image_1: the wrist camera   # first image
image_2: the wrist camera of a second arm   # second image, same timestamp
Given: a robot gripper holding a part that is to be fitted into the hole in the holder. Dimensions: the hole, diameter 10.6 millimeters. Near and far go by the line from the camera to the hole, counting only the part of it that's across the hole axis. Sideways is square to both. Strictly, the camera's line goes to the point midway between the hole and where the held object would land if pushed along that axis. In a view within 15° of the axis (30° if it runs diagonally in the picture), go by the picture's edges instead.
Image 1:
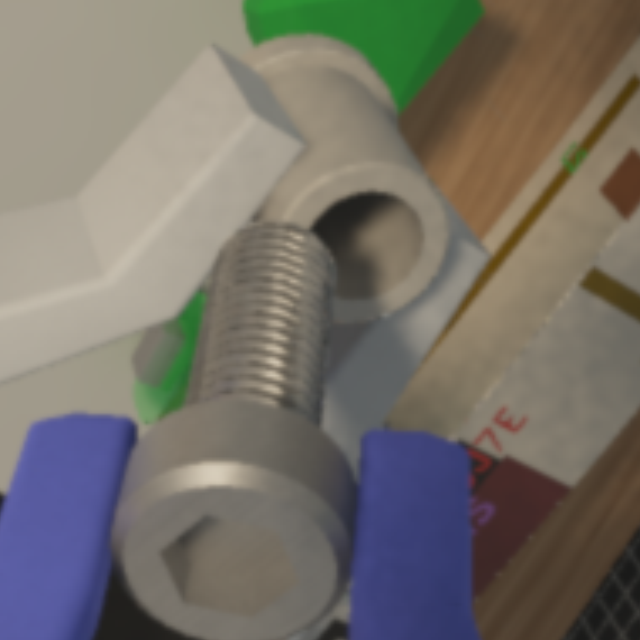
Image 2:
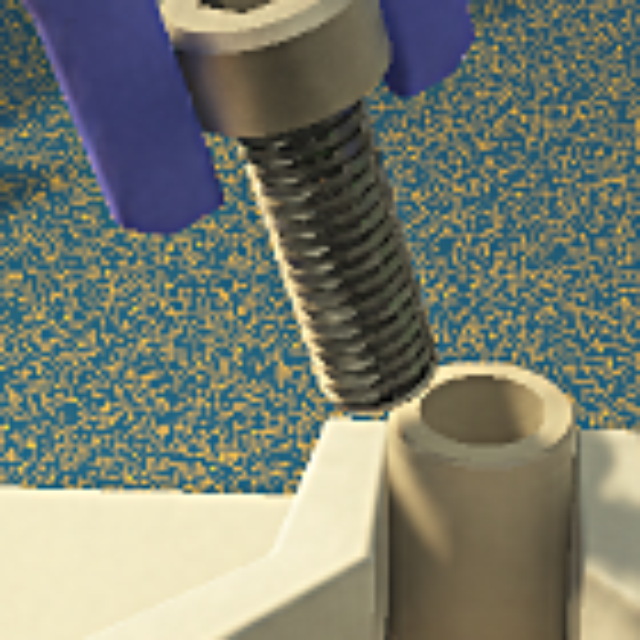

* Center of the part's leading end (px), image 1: [275, 269]
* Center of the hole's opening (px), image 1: [363, 246]
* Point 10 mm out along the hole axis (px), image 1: [397, 306]
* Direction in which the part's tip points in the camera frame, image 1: [0.05, -0.37, 0.93]
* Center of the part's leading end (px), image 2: [381, 373]
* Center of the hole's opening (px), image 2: [482, 409]
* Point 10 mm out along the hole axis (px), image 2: [485, 301]
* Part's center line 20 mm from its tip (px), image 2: [317, 171]
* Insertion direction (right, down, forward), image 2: [-0.01, 0.96, 0.27]
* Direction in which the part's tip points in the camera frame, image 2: [0.22, 0.87, 0.44]
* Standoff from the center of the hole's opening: 5.3 mm
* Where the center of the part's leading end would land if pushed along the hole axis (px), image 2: [380, 431]
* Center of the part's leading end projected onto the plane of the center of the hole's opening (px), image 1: [261, 238]

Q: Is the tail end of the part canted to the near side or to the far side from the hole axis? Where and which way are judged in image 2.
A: Near side

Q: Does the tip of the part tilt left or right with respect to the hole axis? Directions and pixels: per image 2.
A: Right

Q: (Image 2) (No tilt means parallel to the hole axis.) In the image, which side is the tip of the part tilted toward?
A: Right

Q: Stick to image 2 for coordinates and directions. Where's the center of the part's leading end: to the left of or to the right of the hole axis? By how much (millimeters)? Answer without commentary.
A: 8.4 mm left

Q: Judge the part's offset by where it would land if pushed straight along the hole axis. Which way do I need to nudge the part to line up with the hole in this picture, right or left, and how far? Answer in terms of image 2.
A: Right, 8.4 mm

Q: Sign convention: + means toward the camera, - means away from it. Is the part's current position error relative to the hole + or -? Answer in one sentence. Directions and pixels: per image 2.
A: The error is +.

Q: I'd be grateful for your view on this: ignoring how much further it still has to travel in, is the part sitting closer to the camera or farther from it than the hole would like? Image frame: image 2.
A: closer
